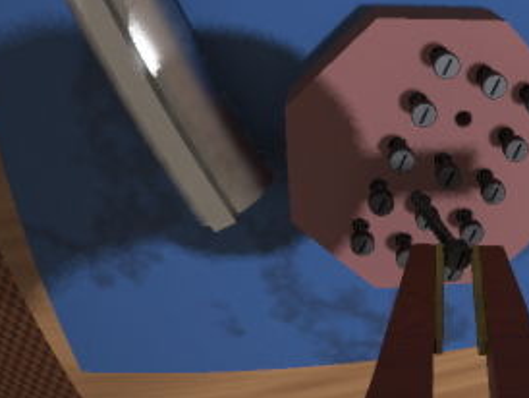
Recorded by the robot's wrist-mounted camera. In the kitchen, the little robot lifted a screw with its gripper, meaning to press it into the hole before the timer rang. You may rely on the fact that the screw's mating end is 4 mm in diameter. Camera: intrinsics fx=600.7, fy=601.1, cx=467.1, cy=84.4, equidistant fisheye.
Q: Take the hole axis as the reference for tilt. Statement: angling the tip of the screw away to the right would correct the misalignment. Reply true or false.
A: true

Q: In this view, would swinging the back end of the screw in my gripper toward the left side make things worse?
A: No

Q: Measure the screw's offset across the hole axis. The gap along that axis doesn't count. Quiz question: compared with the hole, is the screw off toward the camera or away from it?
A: Away from it

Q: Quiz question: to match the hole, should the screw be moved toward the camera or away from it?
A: Toward it

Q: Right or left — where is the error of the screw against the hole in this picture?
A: Left

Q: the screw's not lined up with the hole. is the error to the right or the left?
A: to the left

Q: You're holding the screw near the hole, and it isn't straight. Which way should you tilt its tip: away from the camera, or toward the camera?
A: away
